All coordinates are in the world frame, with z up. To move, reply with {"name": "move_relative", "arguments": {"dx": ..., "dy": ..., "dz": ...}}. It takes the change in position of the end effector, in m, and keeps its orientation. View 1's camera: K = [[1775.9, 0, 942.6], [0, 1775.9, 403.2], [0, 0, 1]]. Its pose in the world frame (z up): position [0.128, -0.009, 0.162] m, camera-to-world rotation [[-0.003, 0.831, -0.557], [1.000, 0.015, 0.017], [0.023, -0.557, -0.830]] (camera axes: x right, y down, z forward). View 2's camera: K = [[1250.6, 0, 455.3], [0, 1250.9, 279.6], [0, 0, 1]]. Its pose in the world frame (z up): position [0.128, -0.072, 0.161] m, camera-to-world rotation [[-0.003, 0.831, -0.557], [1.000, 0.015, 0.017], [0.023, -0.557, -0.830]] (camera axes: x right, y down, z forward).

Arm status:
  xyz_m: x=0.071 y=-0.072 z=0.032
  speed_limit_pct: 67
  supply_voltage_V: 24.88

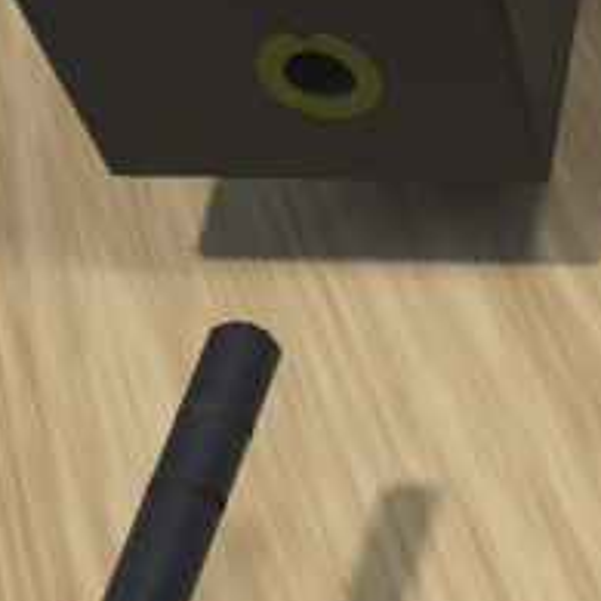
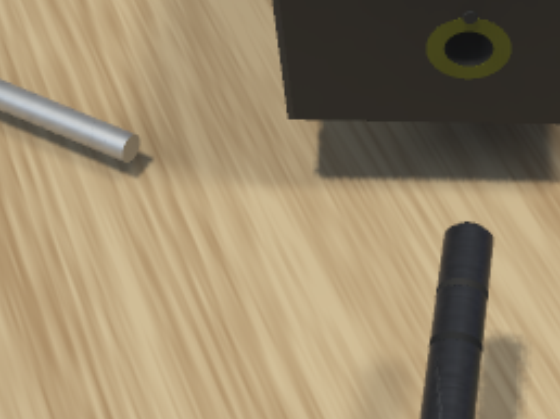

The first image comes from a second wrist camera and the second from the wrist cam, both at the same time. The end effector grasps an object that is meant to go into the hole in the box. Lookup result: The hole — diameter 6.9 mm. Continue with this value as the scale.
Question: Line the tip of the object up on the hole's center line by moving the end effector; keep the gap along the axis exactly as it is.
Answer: {"name": "move_relative", "arguments": {"dx": 0.000, "dy": 0.000, "dz": 0.000}}
